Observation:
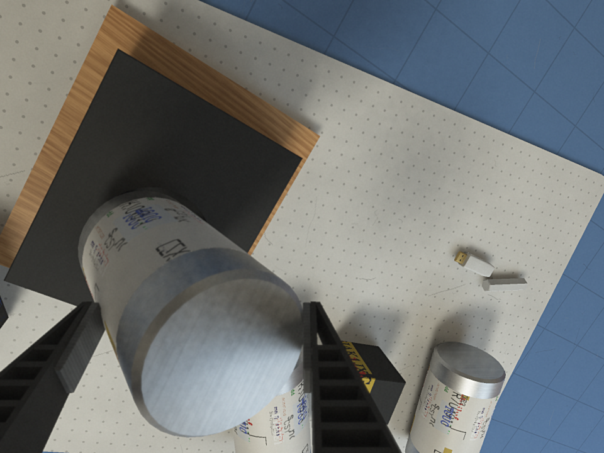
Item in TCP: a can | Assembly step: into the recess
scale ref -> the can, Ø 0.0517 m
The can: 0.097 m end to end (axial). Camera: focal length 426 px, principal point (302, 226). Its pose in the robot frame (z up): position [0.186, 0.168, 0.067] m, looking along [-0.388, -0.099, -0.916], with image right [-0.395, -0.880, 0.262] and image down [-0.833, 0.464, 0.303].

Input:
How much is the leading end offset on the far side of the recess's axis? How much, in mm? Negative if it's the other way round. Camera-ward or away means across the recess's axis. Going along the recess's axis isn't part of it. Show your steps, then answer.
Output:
Leading end at (141, 245), recess at (152, 242)
Gap along the axis ≈ 8.7 mm
Pushed straight in, it lands at (142, 238)
Its miss has a component of 1.9 px to the near side
Scale that way ≈ 1.99 px/mm
Offset = 1.9 / 1.99 = 1.0 mm
Answer: -1.0

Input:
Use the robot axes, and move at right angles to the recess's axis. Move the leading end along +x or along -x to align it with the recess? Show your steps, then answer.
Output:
Move right ≈ 4.9 mm, along [-0.65, -0.76, 0.00]
Move to the far side ≈ 1.0 mm, along [-0.76, 0.65, 0.00]
x: 4.9 × -0.65 + 1.0 × -0.76 = -3.9 mm
Answer: -x

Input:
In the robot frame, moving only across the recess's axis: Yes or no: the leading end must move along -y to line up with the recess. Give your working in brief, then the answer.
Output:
Move right ≈ 4.9 mm, along [-0.65, -0.76, 0.00]
Move to the far side ≈ 1.0 mm, along [-0.76, 0.65, 0.00]
y: 4.9 × -0.76 + 1.0 × 0.65 = -3.1 mm
Answer: Yes

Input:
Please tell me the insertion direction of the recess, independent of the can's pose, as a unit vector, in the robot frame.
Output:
[0.00, 0.00, -1.00]

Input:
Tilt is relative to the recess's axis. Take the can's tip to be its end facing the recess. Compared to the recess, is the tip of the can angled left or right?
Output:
Left.

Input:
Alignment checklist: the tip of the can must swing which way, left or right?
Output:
right

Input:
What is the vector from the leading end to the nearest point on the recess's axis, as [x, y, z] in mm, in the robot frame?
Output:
[-3.9, -3.0, 0.0]
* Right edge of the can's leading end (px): (190, 249)
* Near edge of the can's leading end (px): (150, 194)
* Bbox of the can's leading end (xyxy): [82, 194, 191, 293]
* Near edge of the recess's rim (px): (164, 188)
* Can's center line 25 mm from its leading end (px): (156, 265)
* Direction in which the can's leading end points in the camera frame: [-0.55, -0.29, 0.78]
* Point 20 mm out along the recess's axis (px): (150, 258)
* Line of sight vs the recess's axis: 20°
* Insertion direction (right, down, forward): [-0.26, -0.30, 0.92]
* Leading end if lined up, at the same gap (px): (151, 249)
